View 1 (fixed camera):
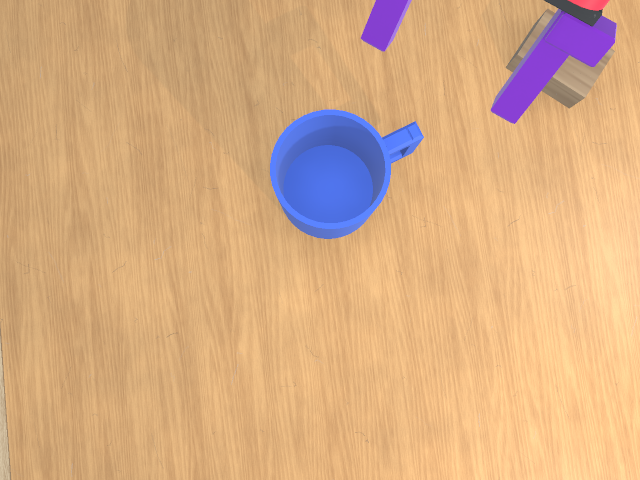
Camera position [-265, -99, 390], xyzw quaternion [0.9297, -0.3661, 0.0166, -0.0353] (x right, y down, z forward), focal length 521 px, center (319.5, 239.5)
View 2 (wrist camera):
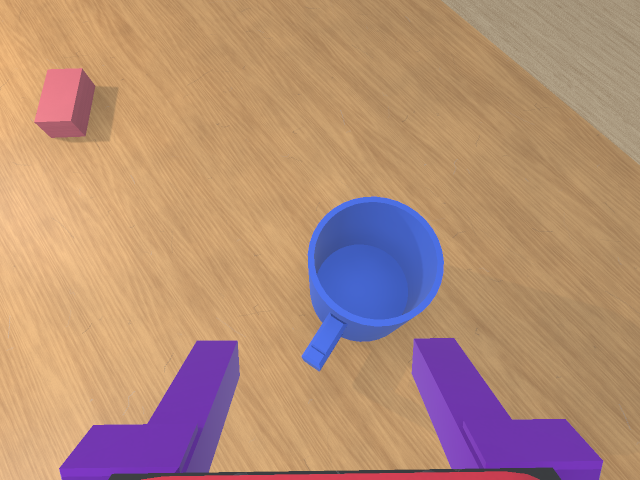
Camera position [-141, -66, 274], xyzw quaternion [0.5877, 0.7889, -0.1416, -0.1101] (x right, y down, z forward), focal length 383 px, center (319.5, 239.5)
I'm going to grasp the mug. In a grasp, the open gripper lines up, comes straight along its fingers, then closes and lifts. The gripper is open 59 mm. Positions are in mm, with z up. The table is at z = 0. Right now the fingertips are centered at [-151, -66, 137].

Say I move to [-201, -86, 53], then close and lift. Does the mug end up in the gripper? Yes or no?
Yes
